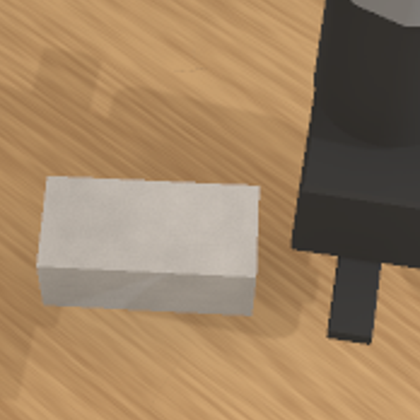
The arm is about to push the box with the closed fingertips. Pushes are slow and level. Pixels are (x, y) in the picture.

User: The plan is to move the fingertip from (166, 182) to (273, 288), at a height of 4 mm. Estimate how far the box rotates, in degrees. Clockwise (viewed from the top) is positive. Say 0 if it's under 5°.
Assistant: 33
